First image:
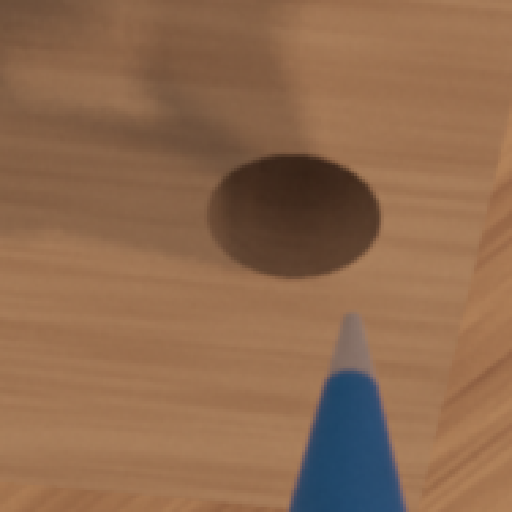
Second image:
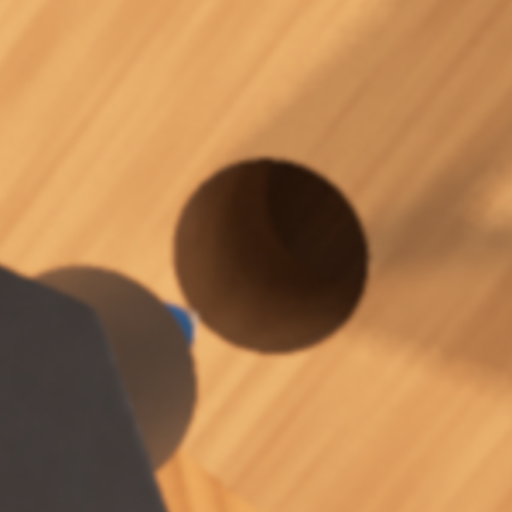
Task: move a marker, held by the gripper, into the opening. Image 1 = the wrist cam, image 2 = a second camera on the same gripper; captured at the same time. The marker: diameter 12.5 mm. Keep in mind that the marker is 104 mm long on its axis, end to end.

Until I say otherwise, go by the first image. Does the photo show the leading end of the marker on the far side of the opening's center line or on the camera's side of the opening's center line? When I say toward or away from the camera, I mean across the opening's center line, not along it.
Far side
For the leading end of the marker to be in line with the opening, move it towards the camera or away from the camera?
Towards
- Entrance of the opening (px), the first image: (293,217)
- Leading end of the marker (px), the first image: (352,318)
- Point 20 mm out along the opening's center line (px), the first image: (284,473)
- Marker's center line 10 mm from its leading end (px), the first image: (349,452)
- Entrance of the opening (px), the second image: (269,256)
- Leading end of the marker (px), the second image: (188,319)
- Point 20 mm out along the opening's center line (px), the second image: (192,311)
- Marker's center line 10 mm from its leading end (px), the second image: (144,344)
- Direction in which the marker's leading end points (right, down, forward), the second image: [0.38, -0.05, 0.92]
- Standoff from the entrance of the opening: 7 mm
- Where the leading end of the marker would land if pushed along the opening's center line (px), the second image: (215,299)
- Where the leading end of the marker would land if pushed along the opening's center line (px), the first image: (352,233)
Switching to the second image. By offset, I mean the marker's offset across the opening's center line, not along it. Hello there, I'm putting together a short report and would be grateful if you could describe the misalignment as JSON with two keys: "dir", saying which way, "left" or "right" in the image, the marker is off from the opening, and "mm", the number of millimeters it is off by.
{"dir": "left", "mm": 3}
